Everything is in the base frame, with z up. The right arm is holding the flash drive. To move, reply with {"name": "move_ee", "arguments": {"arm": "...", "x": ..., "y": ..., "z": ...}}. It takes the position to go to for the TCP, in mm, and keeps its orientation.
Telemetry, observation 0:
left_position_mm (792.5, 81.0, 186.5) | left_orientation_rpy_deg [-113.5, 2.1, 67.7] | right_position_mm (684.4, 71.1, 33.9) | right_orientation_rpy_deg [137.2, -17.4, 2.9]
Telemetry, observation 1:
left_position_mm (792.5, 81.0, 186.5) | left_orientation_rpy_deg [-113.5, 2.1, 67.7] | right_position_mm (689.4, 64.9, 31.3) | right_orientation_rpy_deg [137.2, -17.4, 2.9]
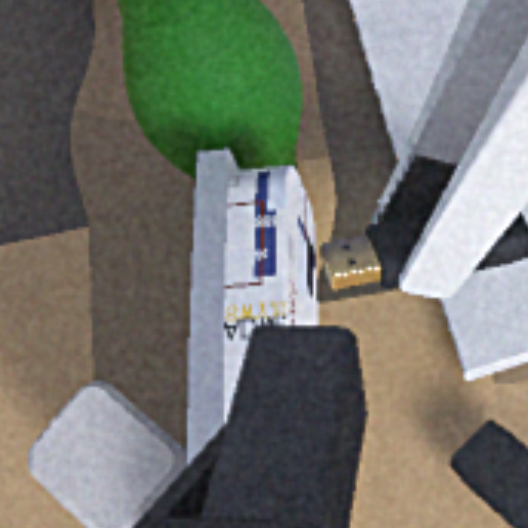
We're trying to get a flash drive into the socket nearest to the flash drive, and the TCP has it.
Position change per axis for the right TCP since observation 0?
(5.0, -6.2, -2.6)

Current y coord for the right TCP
64.9
